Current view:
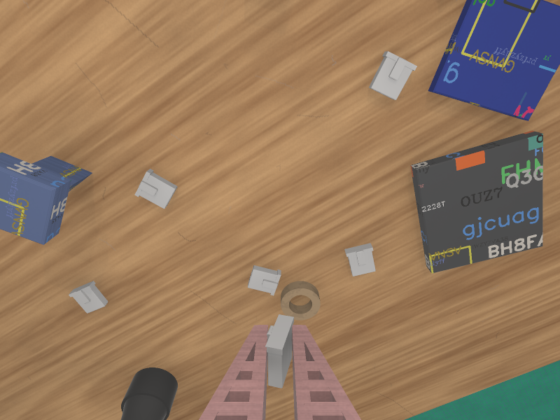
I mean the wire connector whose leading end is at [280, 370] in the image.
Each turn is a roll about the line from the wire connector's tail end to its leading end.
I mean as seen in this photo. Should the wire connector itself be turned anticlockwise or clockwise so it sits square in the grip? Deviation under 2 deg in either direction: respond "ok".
anticlockwise

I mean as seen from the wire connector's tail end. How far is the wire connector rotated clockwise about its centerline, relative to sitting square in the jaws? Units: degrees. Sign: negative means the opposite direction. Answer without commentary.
15
